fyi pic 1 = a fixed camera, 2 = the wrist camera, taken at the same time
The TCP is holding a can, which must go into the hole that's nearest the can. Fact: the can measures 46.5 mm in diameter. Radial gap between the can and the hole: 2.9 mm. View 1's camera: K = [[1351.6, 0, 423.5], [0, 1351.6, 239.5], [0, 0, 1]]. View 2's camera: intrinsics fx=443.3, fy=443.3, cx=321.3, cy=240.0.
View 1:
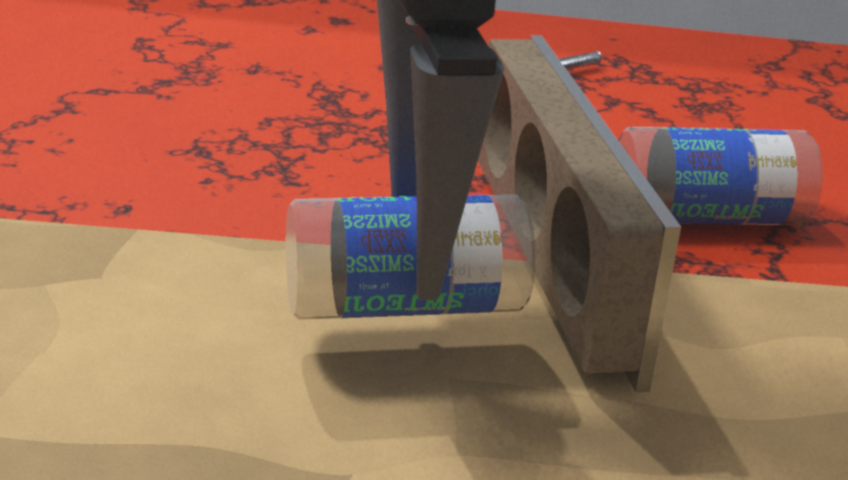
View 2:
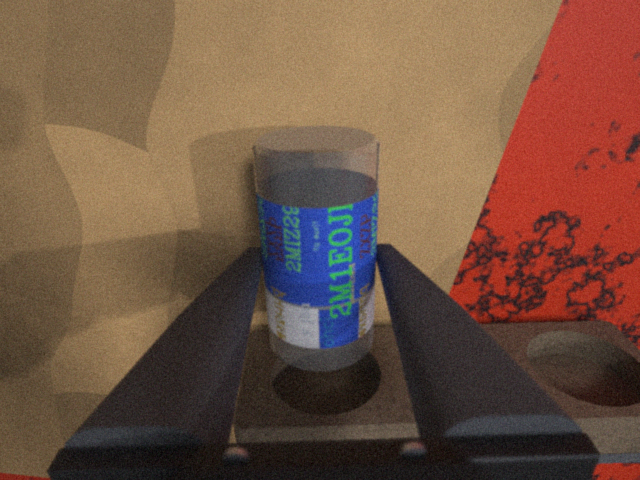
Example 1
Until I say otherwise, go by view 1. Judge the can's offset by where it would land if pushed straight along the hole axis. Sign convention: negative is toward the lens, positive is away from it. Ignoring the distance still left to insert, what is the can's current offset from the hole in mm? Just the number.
-2
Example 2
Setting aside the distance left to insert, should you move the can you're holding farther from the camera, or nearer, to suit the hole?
Farther
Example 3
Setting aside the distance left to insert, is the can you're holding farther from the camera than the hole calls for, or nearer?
Nearer
